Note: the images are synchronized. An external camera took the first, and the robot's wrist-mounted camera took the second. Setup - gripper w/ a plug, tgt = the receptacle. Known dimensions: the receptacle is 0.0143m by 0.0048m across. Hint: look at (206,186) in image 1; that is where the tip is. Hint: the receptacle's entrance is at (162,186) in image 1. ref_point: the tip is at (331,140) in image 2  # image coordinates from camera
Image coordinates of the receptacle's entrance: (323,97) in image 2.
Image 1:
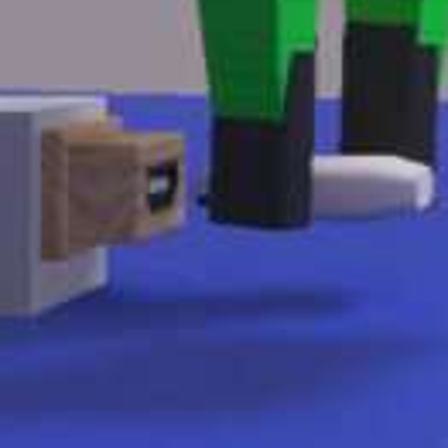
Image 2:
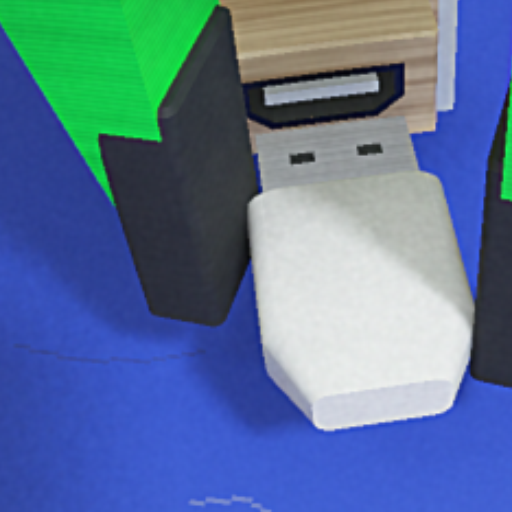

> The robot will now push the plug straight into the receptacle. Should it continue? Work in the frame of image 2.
Yes. It's lined up and straight, so slide it straight in.
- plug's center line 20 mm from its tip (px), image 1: (348,188)
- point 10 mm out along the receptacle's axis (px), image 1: (232,187)
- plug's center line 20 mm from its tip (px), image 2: (362,301)
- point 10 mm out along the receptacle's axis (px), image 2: (336,166)
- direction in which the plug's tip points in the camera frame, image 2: [-0.17, -0.87, 0.46]
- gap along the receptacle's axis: 6.3 mm
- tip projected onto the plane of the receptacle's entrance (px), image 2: (322,97)
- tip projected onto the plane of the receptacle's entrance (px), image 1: (162,186)
